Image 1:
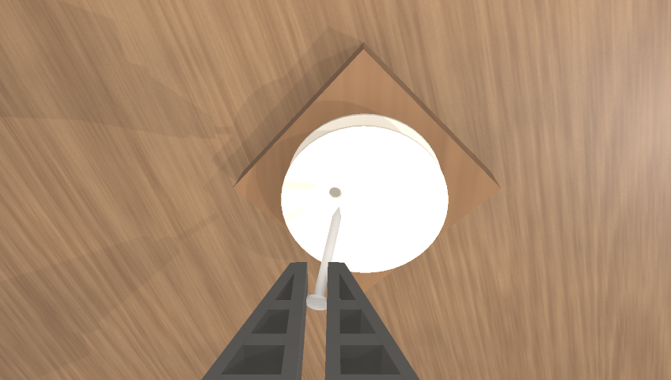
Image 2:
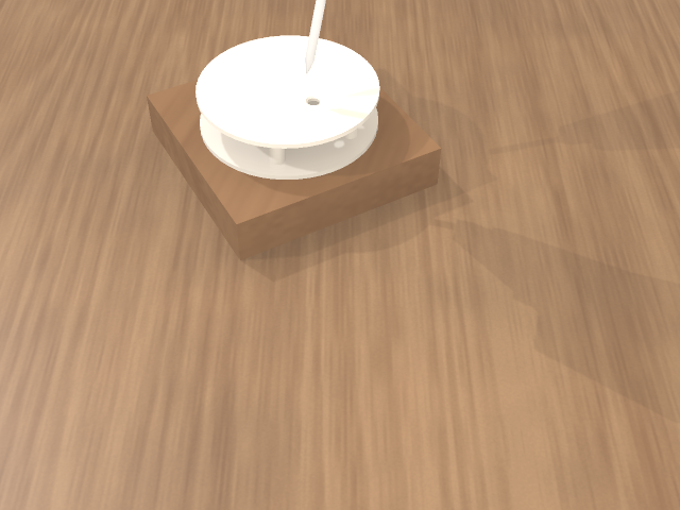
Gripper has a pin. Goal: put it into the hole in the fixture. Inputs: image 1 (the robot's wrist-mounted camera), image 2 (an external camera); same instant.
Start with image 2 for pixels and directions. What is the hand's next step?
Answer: Swing the pin's tail end 12° to the left and 14° nearer to the camera, pivoting on its tip. Shift the pin 2 mm to the right and 1 mm nearer to the camera. Then guide it straight in.
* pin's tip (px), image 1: (339, 207)
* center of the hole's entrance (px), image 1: (334, 193)
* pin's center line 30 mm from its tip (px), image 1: (321, 282)
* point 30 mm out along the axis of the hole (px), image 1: (327, 240)
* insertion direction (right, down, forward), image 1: [0.07, -0.45, 0.89]
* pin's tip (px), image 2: (306, 73)
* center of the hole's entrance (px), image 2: (313, 100)
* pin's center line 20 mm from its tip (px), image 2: (318, 11)
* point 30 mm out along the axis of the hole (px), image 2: (312, 17)
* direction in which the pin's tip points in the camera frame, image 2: [-0.20, 0.84, 0.51]
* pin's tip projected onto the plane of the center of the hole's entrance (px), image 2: (307, 99)
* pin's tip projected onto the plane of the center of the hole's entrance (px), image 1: (340, 193)
